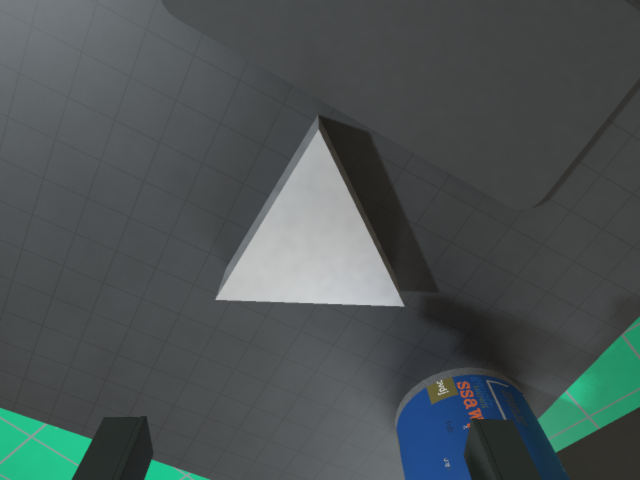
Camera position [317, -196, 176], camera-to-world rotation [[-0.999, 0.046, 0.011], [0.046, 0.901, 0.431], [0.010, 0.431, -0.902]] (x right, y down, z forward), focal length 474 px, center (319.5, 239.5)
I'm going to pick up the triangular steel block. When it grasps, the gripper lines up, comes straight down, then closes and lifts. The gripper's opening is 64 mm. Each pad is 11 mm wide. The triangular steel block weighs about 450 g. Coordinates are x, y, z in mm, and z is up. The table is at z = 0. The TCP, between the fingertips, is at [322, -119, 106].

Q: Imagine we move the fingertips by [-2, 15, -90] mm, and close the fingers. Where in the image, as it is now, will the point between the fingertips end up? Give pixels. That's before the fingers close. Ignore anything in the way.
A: [318, 276]

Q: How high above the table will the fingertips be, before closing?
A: 17 mm

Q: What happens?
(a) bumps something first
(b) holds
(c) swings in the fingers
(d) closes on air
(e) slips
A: a
